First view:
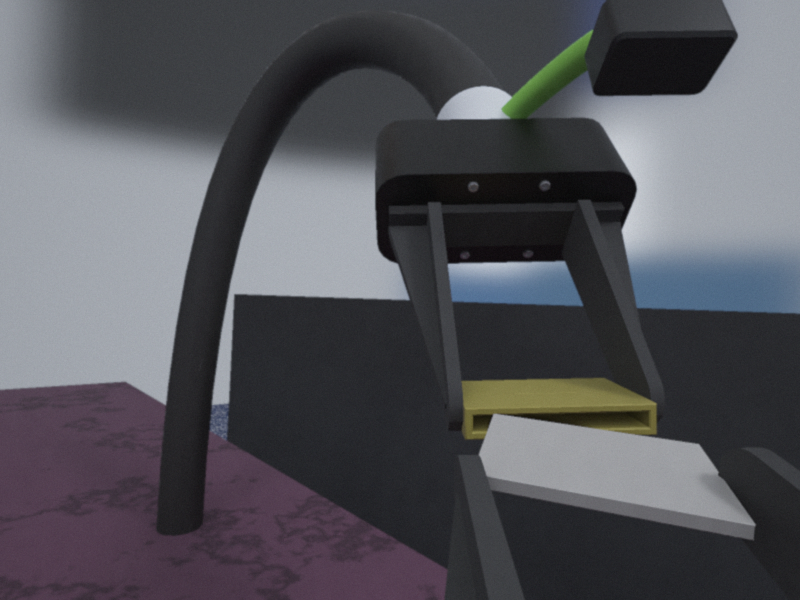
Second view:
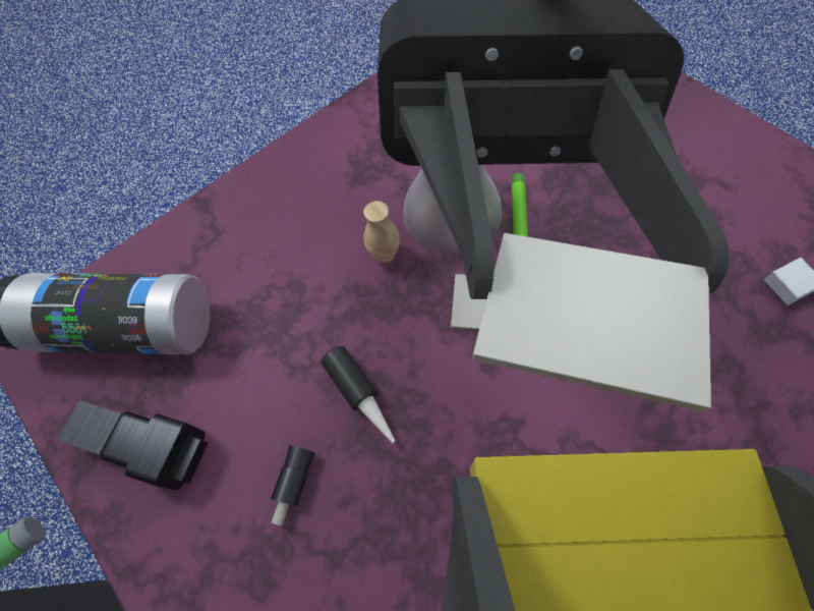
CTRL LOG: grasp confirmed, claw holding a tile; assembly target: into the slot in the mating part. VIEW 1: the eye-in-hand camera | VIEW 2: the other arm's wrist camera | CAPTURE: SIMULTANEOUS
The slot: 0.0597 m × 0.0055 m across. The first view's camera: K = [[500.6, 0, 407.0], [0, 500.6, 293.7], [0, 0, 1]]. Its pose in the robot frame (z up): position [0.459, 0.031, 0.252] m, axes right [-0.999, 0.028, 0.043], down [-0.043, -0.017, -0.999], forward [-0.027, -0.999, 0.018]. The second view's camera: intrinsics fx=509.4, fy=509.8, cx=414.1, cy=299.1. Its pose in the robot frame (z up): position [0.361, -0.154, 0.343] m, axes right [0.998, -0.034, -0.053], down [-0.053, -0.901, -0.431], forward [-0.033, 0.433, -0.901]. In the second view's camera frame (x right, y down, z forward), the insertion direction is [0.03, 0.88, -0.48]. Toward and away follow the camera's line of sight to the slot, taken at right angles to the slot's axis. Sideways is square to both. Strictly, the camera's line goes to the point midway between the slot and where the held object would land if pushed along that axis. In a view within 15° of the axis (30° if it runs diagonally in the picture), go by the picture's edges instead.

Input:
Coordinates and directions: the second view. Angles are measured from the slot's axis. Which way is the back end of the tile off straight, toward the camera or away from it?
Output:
Away from the camera, by 9.8°.

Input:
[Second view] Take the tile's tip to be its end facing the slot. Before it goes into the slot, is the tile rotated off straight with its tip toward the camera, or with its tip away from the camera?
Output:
It's rotated with its tip toward the camera.

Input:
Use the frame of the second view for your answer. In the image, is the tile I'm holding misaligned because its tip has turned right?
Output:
No

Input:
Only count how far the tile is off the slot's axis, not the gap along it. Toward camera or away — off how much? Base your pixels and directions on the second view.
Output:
2.5 mm toward the camera.

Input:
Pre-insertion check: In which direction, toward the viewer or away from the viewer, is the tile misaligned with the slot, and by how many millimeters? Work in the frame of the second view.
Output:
Toward the viewer, 2.5 mm

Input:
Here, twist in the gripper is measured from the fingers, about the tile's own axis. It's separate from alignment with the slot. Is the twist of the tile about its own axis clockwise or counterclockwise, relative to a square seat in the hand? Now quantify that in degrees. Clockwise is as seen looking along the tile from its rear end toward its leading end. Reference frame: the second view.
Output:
4.1° clockwise

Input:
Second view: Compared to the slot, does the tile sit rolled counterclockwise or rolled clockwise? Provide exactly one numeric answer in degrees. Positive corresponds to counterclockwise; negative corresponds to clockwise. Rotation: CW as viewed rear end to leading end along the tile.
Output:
-4.7

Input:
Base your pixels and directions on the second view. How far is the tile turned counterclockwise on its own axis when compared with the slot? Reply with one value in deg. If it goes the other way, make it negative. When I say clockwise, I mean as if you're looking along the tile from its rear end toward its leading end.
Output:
-4.7
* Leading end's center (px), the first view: (590, 433)
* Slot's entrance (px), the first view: (561, 421)
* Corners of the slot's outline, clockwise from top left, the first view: (473, 415), (649, 411), (649, 427), (473, 432)
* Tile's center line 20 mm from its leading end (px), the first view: (595, 461)
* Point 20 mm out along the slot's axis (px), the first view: (584, 441)
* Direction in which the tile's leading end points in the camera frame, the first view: [0.28, -0.10, 0.95]
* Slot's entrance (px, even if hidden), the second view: (607, 457)
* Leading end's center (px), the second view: (585, 382)
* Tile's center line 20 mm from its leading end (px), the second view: (593, 316)
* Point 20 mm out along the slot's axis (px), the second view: (591, 377)
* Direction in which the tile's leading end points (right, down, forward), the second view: [-0.28, 0.81, -0.51]
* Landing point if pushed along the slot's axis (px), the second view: (599, 456)
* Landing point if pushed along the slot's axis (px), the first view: (569, 416)

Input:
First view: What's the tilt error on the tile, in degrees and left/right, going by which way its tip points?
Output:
17.9° right

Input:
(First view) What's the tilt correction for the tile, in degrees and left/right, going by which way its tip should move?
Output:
17.9° left
